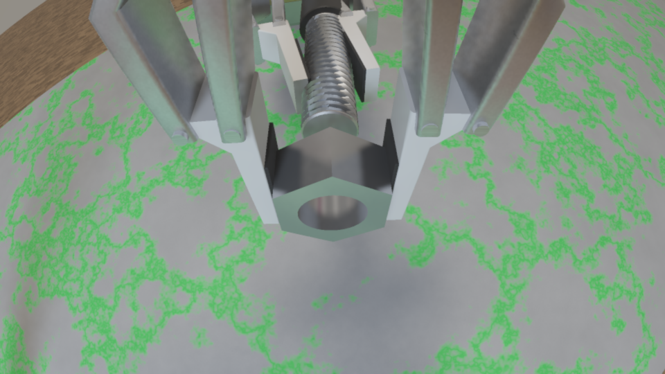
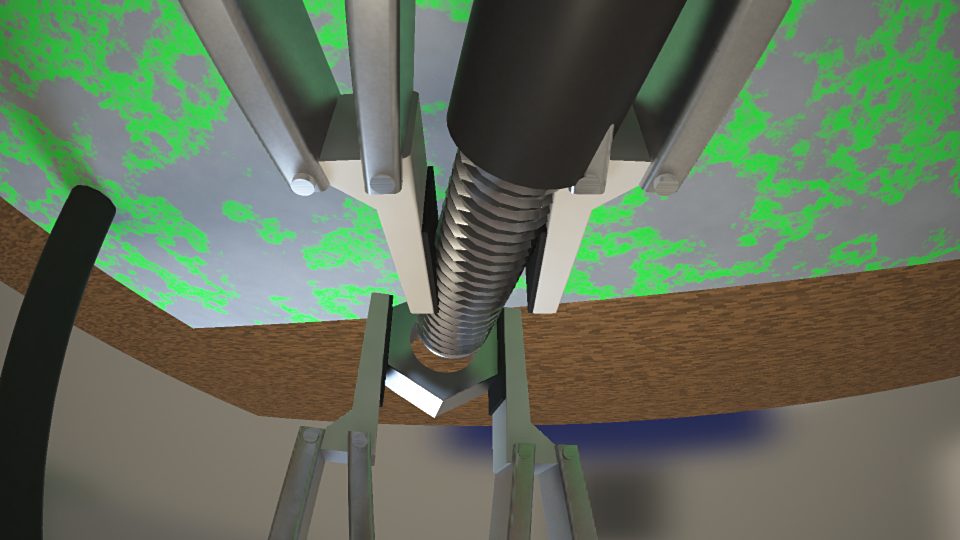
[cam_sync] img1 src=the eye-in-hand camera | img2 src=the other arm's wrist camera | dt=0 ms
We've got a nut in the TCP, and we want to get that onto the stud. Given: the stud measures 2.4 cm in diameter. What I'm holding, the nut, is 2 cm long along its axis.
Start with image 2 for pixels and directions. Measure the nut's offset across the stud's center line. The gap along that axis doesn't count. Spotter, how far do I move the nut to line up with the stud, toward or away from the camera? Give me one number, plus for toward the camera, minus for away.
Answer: +2 mm

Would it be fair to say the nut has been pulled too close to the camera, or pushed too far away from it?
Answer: pushed
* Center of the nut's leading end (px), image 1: [331, 167]
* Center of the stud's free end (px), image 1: [330, 133]
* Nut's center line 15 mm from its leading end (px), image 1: [332, 201]
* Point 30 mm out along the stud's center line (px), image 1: [332, 196]
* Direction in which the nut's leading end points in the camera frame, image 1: [-0.03, -0.83, 0.56]
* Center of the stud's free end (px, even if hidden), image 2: [451, 326]
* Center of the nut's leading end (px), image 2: [444, 340]
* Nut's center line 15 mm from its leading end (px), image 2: [438, 356]
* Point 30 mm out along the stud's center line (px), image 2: [438, 361]
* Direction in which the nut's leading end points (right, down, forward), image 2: [0.21, -0.54, -0.82]
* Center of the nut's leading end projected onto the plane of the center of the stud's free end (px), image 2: [451, 320]
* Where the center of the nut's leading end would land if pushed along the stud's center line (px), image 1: [329, 136]
